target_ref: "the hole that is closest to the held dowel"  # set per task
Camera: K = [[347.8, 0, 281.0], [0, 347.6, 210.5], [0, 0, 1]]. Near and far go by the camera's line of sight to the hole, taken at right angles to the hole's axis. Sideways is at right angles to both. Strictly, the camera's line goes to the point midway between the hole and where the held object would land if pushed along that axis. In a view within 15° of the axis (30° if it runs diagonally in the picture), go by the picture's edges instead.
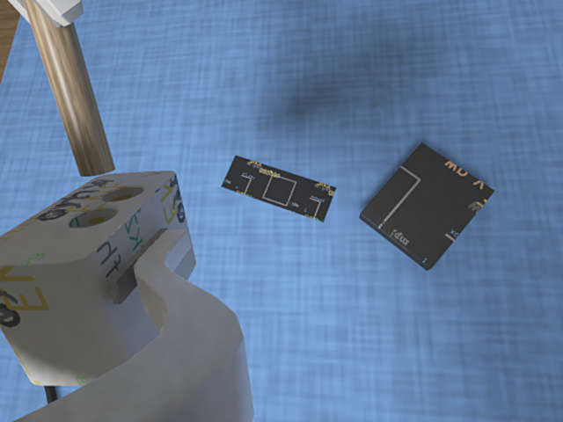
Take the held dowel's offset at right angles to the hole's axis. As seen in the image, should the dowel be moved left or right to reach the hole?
Right

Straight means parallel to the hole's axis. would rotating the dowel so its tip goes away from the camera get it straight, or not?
yes

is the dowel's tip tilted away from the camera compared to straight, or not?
no

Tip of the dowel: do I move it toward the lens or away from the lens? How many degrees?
Away from the lens, 4°

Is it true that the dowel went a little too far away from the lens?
No

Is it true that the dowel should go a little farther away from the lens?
Yes
